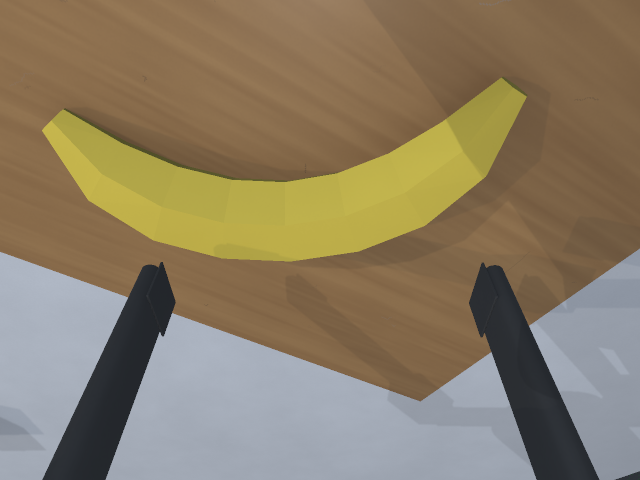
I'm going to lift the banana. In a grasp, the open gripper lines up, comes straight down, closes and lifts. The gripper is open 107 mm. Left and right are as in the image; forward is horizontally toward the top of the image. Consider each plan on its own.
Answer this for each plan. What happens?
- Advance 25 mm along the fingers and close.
A finger hits the banana on the way in.
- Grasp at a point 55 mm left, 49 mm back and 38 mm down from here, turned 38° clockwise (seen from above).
The fingers miss it, and close on air.
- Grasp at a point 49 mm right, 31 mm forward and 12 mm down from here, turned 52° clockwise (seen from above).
The fingers miss it, and close on air.
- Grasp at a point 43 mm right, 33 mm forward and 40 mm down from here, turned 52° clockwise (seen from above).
It's held firmly, and lifts cleanly.
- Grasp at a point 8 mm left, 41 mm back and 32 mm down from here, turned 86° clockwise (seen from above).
A finger hits the banana on the way in.
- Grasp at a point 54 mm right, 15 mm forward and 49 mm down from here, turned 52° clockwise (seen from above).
A finger hits the table on the way in.
